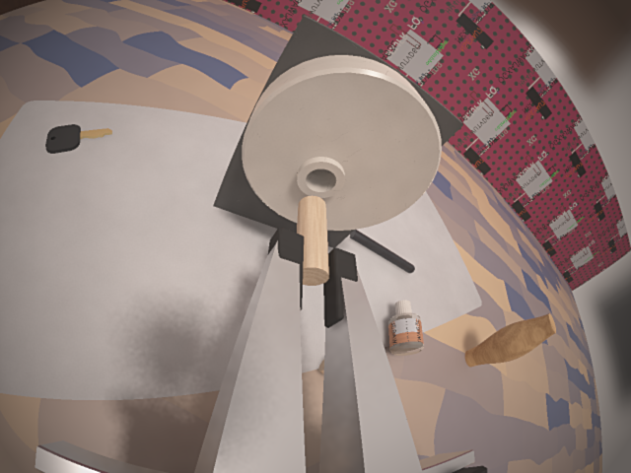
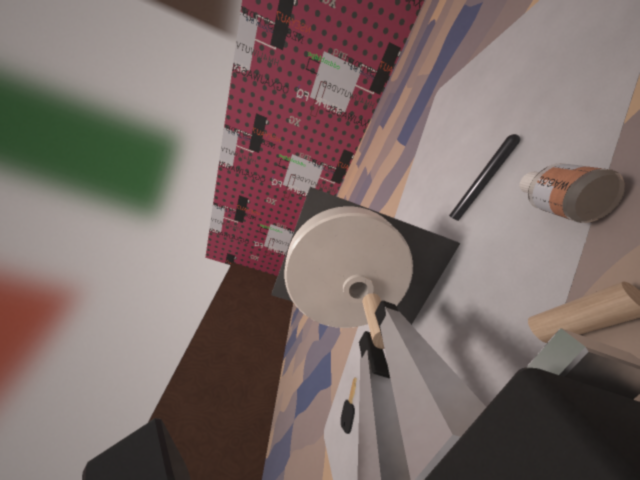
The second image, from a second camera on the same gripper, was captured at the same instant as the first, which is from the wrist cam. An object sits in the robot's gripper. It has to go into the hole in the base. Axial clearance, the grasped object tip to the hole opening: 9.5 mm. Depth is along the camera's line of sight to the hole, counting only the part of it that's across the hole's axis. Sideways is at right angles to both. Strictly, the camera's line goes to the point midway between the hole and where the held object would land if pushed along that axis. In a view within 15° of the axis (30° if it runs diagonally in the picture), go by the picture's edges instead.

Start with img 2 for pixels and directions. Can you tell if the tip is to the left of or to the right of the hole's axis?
Right
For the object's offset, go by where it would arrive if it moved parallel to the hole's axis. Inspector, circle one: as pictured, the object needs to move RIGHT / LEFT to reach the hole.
Left
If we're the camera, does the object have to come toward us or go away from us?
toward us
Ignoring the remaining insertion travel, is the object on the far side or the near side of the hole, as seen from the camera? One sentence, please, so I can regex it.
It is on the far side.
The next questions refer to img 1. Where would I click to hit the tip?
x=312, y=206
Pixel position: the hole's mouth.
x=321, y=180
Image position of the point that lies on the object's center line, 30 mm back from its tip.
x=311, y=261
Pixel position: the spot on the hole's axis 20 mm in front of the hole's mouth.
x=321, y=213
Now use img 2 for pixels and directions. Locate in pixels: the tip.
x=371, y=301
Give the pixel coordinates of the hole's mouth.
x=358, y=290
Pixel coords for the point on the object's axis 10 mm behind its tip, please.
x=374, y=309
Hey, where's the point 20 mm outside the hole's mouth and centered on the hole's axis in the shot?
x=364, y=307
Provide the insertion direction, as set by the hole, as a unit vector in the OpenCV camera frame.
[-0.04, -0.35, 0.94]
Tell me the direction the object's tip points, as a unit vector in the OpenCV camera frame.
[0.01, -0.35, 0.94]
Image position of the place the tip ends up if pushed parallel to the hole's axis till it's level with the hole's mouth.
x=368, y=293
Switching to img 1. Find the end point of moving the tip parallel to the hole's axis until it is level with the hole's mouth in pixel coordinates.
x=312, y=192
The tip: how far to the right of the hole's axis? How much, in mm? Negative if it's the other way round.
-4.0
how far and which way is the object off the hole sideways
4.0 mm left
